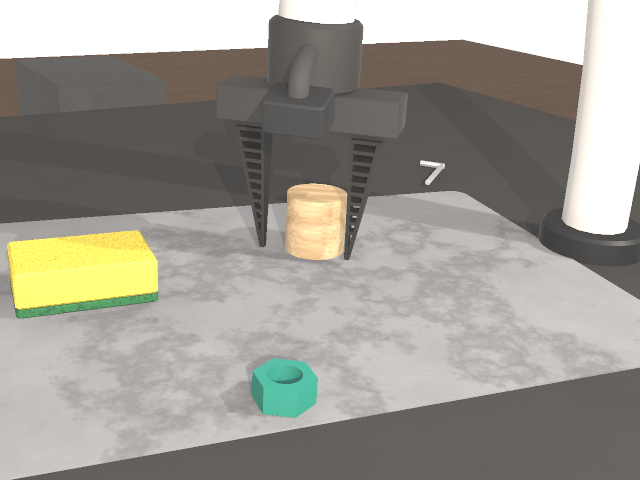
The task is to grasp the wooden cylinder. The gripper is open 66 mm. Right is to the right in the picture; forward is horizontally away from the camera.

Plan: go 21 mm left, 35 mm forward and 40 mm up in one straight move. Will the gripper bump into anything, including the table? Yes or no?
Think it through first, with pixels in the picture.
Path of the gripper's tip: [304, 252] to [281, 189]
Height above the table: 6 mm to 46 mm
After 19 mm, a finger hits the wooden cylinder at [340, 200].
Answer: Yes
